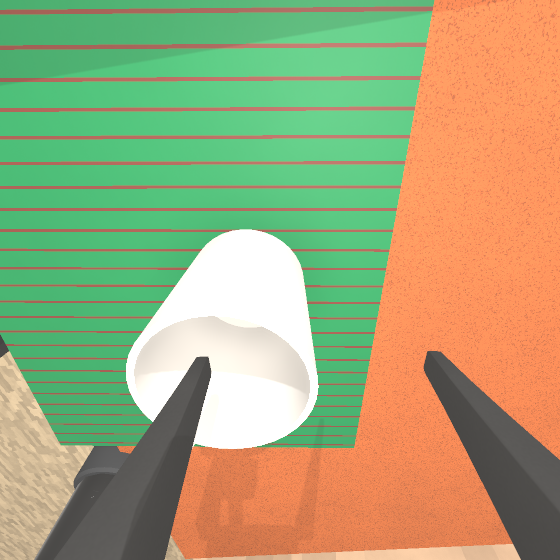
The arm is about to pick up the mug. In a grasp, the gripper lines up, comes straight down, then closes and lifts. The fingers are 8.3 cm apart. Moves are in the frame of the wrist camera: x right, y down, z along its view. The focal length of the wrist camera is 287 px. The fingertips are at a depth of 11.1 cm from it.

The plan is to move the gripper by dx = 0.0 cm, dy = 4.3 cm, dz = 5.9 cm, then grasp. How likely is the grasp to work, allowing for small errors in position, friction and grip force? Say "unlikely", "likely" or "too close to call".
unlikely

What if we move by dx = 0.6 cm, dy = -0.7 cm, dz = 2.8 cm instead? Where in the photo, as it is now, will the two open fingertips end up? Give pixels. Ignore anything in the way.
(236, 332) and (407, 328)

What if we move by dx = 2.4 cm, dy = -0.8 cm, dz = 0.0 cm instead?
(271, 345) and (488, 339)

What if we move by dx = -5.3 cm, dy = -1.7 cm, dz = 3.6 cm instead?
(125, 310) and (285, 306)

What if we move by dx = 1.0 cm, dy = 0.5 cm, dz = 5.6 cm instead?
(249, 344) and (393, 340)

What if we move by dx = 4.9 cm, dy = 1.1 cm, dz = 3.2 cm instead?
(322, 367) and (491, 363)

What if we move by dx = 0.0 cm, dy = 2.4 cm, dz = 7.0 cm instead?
(236, 369) and (368, 366)

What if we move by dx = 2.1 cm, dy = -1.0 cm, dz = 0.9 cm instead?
(265, 334) and (465, 329)
